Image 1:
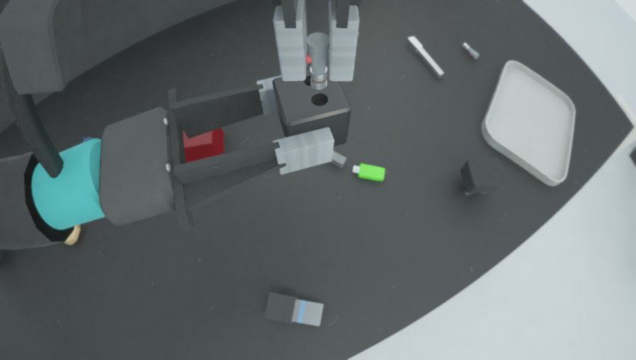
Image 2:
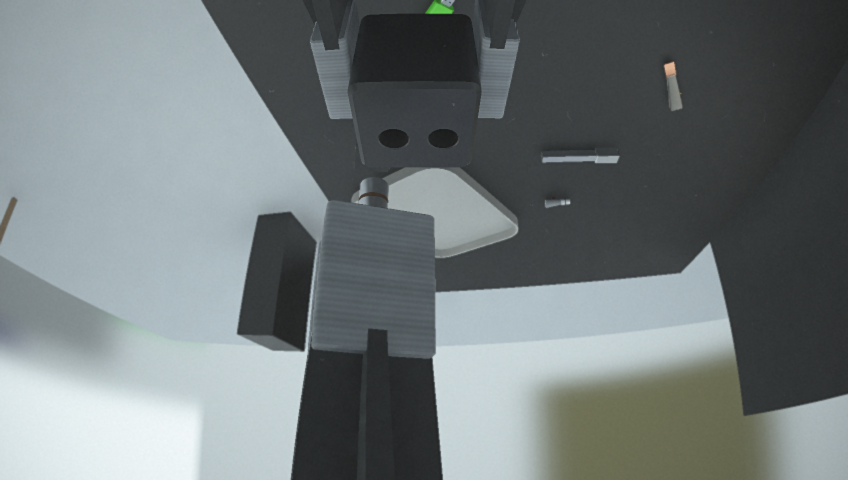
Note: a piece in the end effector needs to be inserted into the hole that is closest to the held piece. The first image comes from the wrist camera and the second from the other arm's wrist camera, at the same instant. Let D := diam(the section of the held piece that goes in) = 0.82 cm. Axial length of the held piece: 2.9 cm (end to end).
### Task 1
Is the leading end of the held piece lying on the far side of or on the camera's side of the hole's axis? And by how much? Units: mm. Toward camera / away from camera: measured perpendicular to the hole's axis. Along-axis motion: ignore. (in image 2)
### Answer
Camera's side, 1 mm
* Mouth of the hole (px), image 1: (319, 99)
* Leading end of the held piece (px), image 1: (318, 84)
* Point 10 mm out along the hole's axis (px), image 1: (319, 87)
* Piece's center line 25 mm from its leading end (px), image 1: (318, 47)
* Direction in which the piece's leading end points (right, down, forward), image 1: [0.01, 0.40, 0.92]
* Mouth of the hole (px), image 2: (393, 139)
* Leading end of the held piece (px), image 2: (374, 185)
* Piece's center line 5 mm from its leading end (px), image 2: (373, 200)
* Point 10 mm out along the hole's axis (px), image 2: (392, 165)
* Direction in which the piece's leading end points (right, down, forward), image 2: [0.00, -0.89, 0.45]
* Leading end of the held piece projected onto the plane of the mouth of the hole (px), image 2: (378, 136)
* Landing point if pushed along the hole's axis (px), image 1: (319, 105)
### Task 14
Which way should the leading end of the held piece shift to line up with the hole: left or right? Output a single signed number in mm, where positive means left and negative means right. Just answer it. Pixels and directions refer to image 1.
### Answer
0
